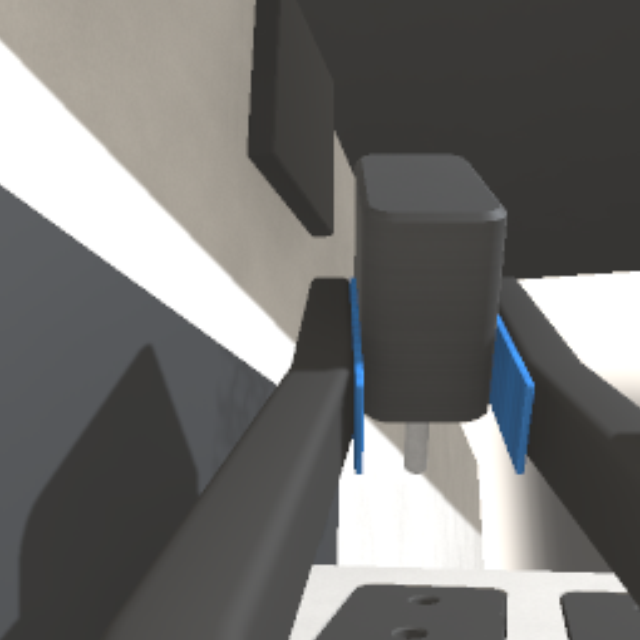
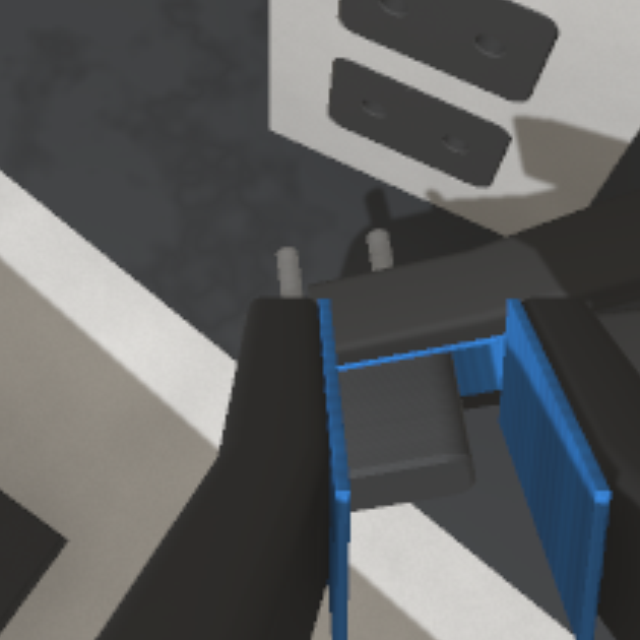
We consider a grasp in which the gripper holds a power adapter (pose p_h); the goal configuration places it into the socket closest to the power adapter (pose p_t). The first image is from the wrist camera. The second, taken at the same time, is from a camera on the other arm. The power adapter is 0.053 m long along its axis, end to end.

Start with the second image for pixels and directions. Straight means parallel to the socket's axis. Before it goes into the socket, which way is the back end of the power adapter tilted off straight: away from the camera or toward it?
The back end is tilted 15° toward the camera.

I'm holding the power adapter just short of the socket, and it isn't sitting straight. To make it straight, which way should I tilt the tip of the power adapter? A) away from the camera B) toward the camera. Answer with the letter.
B

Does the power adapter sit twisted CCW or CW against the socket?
It sits twisted 14° CCW.

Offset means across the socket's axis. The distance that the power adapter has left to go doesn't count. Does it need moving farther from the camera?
No.

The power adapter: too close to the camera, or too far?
Too far

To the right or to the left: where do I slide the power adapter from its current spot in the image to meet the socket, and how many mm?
To the right, 4 mm

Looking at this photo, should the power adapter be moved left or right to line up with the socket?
It should be moved right.

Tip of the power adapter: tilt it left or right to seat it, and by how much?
Right by 30°

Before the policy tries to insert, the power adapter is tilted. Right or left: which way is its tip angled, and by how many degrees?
Left, 30 degrees

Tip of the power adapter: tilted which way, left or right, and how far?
30° to the left
